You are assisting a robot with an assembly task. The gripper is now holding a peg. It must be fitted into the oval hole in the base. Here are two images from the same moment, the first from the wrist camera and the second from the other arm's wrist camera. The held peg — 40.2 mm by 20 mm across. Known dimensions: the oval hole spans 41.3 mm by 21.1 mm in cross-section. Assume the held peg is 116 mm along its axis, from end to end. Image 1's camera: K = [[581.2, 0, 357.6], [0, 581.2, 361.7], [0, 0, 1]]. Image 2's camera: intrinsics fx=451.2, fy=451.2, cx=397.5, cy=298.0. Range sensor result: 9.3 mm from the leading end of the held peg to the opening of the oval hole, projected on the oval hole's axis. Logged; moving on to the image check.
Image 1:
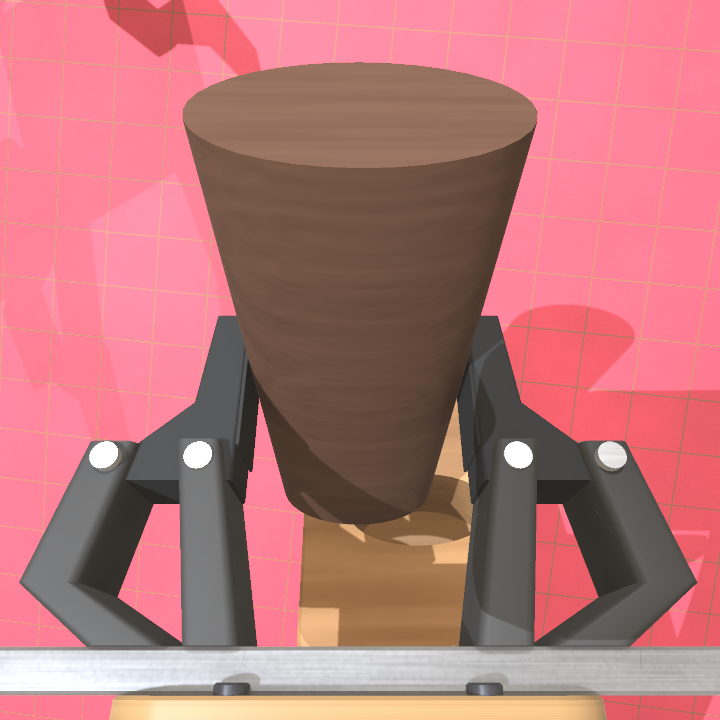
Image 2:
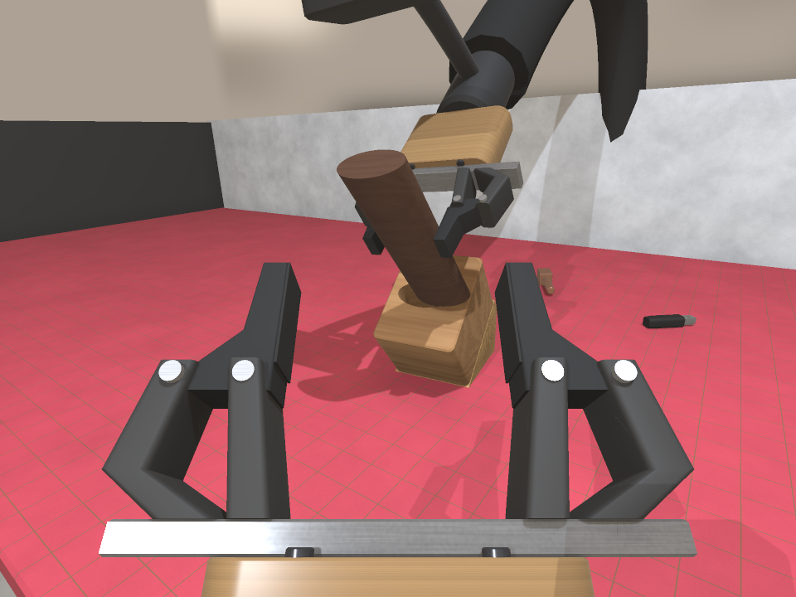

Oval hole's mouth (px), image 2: (424, 294)
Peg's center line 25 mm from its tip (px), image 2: (430, 272)
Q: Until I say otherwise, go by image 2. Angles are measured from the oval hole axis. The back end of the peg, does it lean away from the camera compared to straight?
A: Yes
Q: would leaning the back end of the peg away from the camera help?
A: no
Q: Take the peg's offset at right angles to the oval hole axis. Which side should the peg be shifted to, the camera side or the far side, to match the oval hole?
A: The far side, 12.7 mm.
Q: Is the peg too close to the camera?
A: Yes.
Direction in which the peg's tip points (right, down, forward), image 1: [0.00, 0.55, 0.83]
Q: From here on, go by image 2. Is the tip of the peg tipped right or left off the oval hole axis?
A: Right
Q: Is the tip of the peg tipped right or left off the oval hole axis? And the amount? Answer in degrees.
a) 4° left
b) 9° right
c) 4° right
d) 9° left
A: c
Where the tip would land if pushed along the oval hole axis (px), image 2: (445, 301)
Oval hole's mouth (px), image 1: (419, 508)
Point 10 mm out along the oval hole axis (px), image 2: (420, 286)
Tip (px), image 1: (357, 489)
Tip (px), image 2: (442, 293)
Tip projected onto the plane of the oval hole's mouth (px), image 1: (359, 500)
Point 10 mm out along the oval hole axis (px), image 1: (419, 496)
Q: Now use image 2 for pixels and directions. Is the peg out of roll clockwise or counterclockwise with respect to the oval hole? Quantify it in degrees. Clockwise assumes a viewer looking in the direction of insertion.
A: 0°
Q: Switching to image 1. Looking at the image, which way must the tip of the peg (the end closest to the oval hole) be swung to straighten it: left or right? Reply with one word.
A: right
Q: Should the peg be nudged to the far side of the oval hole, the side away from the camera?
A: No
